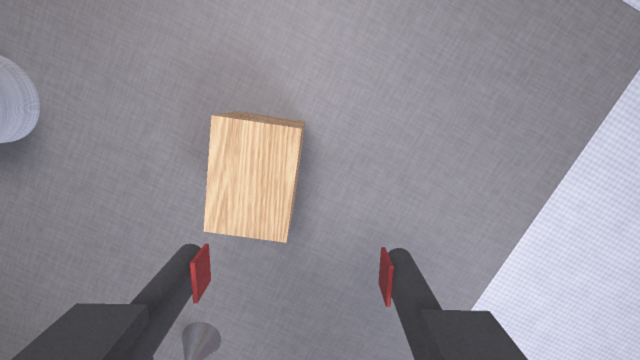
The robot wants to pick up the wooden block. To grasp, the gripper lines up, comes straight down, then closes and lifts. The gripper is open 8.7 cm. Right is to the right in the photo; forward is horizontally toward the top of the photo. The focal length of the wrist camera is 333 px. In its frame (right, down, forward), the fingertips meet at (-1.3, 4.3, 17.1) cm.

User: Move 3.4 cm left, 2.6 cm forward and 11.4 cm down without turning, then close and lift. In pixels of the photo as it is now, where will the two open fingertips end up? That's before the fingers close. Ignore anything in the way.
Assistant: (210, 166) and (315, 169)

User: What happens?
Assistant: It's held firmly, and lifts cleanly.

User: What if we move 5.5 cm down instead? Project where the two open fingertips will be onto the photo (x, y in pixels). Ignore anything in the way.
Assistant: (236, 222) and (364, 225)

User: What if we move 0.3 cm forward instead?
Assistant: (210, 257) and (379, 260)
